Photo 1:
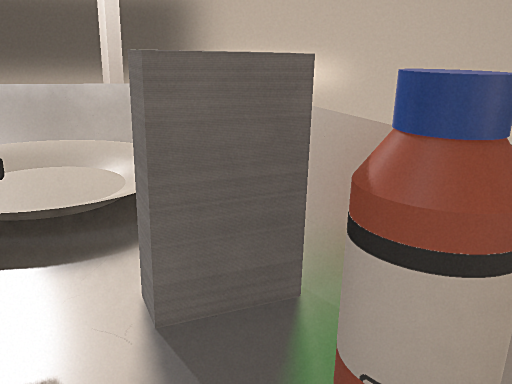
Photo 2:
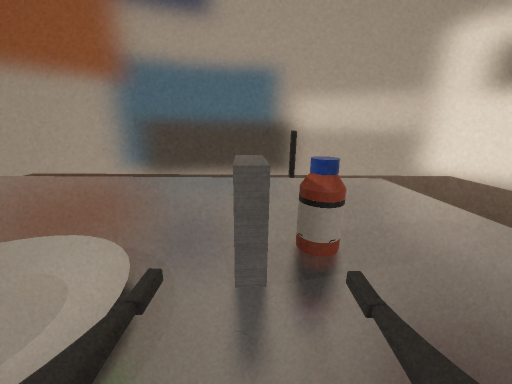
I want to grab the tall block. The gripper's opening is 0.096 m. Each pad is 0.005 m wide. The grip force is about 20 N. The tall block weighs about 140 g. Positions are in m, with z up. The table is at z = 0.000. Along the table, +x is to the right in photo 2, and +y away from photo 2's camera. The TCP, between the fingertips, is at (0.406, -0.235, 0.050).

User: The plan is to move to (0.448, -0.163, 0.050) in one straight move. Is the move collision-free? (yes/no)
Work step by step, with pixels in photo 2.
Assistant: Path of the gripper's tip: (254, 275) to (304, 221)
Height above the table: 0.050 m to 0.050 m
After 0.065 m, a finger hits the tall block at (234, 232).
Answer: no
